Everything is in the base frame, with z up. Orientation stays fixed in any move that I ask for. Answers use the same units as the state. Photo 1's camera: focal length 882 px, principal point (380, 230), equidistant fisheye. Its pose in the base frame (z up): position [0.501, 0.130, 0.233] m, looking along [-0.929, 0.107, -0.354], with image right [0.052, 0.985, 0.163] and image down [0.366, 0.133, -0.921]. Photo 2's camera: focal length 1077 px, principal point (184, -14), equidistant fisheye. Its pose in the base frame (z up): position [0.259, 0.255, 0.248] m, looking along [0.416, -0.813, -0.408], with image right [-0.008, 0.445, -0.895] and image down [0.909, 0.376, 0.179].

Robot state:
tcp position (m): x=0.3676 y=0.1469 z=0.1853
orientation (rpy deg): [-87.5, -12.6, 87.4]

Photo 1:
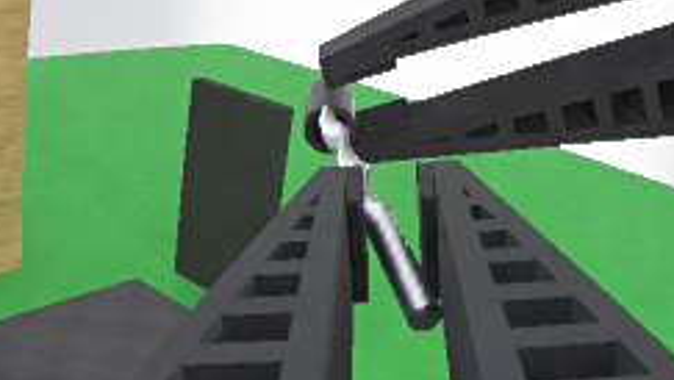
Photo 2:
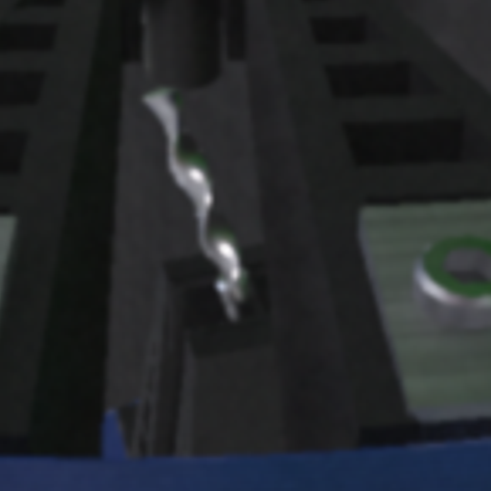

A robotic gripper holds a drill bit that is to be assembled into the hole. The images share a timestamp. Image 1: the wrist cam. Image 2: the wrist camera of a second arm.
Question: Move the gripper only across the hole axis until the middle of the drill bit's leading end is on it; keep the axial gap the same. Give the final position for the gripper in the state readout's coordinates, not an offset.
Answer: x=0.3675 y=0.1476 z=0.1819
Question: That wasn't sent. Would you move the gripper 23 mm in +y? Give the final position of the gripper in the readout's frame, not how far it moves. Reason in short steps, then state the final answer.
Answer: Now at x=0.3676 y=0.1469 z=0.1853
Move by x=0.0000 y=0.0230 z=0.0000
x: 0.3676 + 0.0000 = 0.3676
y: 0.1469 + 0.0230 = 0.1699
z: 0.1853 + 0.0000 = 0.1853
Final answer: x=0.3676 y=0.1699 z=0.1853
